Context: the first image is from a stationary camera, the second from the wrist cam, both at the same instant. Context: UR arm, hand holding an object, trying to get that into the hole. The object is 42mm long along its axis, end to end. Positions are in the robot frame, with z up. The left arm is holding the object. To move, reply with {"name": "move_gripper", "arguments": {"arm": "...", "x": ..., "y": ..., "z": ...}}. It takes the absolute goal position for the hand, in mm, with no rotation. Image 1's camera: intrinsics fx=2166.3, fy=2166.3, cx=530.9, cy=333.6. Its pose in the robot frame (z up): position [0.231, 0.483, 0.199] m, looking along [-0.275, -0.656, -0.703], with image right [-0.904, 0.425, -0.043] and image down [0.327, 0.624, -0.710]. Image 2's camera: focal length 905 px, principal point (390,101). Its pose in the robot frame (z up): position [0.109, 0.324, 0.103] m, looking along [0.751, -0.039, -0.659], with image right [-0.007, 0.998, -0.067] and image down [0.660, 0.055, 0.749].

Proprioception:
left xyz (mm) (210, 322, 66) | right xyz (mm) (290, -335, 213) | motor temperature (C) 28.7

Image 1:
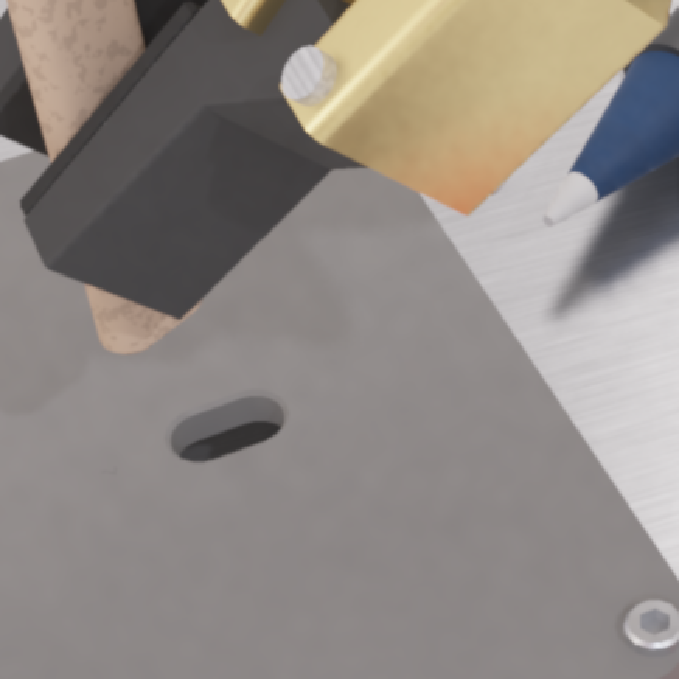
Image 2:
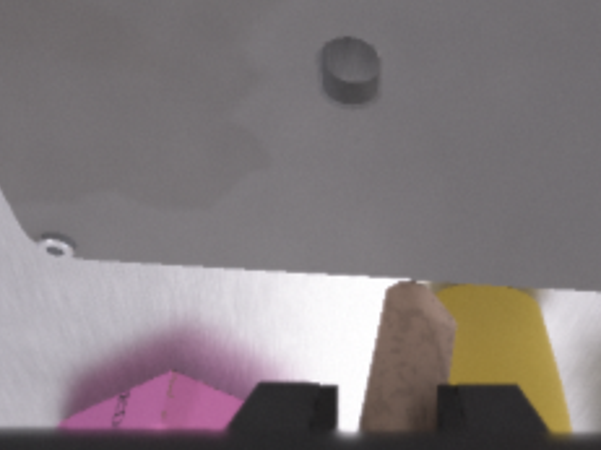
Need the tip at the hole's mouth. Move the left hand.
{"name": "move_gripper", "arguments": {"arm": "left", "x": 203, "y": 311, "z": 37}}

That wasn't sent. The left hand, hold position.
{"name": "move_gripper", "arguments": {"arm": "left", "x": 210, "y": 322, "z": 66}}

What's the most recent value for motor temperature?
28.7 C
